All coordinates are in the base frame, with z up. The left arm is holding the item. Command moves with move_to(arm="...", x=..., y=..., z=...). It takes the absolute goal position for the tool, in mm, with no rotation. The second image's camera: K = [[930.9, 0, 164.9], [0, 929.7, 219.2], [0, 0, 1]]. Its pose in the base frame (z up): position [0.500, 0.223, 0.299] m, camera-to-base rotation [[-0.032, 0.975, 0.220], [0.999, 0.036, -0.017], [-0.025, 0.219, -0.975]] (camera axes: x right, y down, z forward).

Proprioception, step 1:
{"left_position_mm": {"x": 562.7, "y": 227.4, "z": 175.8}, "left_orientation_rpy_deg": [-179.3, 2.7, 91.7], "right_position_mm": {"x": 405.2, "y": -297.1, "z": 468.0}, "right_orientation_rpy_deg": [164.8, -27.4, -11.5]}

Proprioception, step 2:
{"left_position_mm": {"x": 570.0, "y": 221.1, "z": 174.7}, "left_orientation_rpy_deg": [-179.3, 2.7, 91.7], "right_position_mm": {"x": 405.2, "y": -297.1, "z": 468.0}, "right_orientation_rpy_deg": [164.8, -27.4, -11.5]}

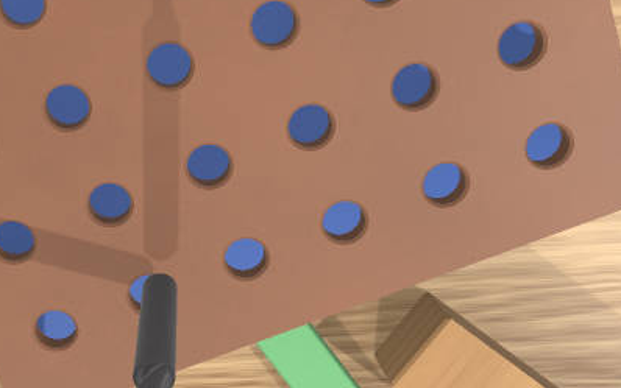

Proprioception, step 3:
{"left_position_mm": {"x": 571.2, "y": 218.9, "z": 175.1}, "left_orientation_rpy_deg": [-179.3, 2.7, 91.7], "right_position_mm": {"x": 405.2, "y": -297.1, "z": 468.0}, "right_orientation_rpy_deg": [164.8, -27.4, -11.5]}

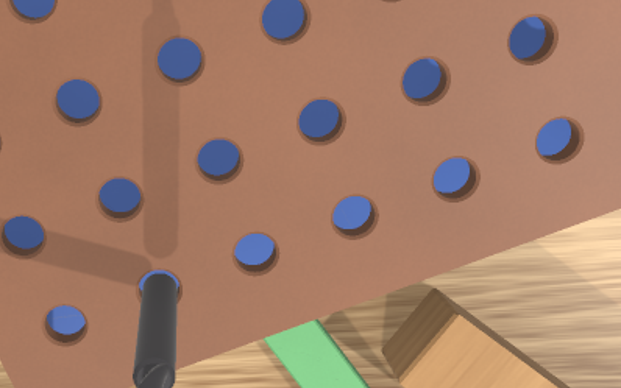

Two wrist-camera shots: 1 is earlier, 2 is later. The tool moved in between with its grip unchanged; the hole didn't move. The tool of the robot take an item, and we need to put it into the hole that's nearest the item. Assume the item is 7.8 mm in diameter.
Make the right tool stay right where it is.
move_to(arm="right", x=405.2, y=-297.1, z=468.0)
